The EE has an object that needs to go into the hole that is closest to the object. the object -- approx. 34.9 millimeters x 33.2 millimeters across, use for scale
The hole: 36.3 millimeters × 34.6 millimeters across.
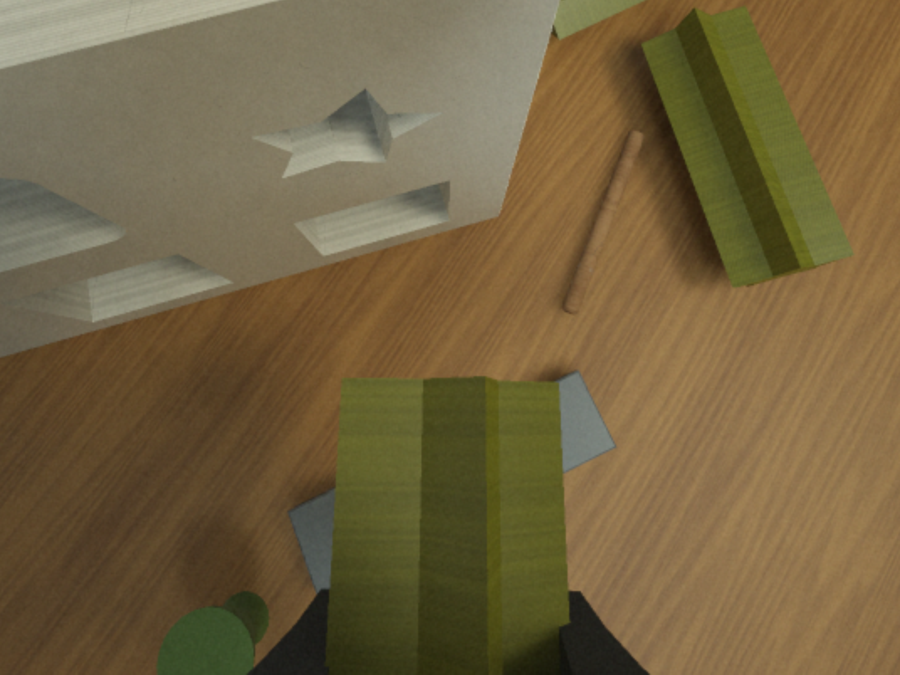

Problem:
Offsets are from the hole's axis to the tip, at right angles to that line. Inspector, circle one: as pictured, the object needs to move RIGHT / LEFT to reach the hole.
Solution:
Left
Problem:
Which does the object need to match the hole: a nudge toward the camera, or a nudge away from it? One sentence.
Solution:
It needs a nudge away from the camera.
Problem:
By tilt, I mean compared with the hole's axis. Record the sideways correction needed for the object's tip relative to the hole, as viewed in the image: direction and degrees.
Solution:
Left, 17°
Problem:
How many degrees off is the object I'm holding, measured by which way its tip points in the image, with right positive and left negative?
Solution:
17°
